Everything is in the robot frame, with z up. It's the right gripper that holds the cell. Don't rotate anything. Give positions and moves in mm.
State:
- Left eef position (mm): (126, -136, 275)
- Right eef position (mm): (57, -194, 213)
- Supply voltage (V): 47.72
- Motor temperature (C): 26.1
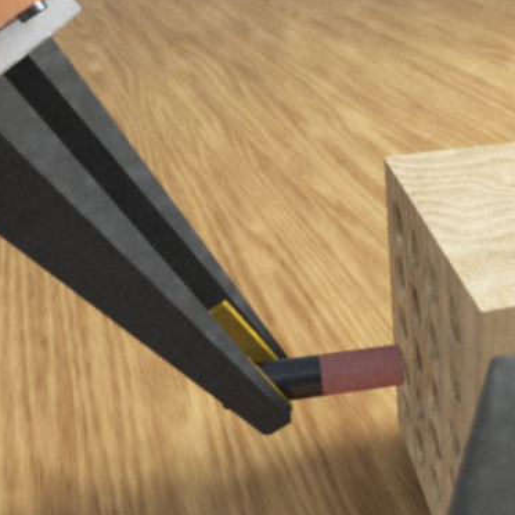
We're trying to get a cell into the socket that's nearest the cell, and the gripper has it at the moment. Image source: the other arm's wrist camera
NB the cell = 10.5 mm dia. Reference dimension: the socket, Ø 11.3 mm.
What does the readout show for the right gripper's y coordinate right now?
-194 mm
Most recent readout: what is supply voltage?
47.72 V
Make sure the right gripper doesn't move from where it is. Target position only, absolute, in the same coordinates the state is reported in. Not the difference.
(57, -194, 213)
